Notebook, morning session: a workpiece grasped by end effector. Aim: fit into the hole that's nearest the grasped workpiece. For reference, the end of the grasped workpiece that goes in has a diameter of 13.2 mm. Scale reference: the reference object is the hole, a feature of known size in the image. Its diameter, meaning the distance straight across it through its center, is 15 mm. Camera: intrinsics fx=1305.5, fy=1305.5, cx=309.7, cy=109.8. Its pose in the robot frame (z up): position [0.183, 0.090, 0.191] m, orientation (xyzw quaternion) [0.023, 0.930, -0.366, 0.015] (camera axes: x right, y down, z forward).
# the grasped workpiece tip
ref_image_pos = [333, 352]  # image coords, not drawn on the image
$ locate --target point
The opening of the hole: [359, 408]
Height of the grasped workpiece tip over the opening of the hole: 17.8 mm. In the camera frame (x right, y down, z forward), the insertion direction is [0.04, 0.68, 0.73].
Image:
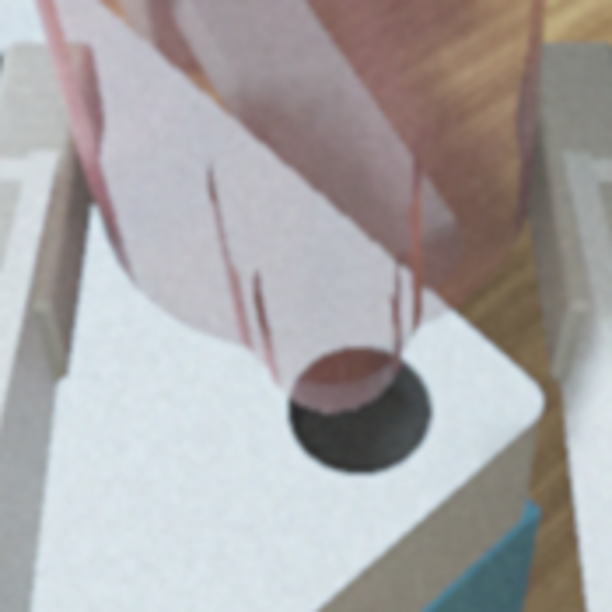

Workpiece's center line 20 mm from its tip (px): [319, 222]
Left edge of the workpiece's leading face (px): [268, 356]
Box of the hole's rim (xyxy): [290, 349, 429, 472]
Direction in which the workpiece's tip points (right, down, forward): [0.07, 0.68, 0.73]
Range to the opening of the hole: 14.4 cm
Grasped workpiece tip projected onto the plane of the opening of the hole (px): [338, 444]
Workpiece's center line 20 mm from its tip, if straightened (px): [326, 223]

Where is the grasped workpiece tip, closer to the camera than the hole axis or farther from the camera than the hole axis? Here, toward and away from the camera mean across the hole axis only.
Closer

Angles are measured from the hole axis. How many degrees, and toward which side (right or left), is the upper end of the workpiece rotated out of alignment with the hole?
2° to the left

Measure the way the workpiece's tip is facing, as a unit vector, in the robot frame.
[-0.03, 0.01, -1.00]

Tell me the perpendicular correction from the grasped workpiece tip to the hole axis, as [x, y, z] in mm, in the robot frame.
[-2.4, -4.1, 0.0]

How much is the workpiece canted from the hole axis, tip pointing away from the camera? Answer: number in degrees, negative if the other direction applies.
0

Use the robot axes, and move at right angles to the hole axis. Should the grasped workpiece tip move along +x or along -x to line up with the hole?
-x
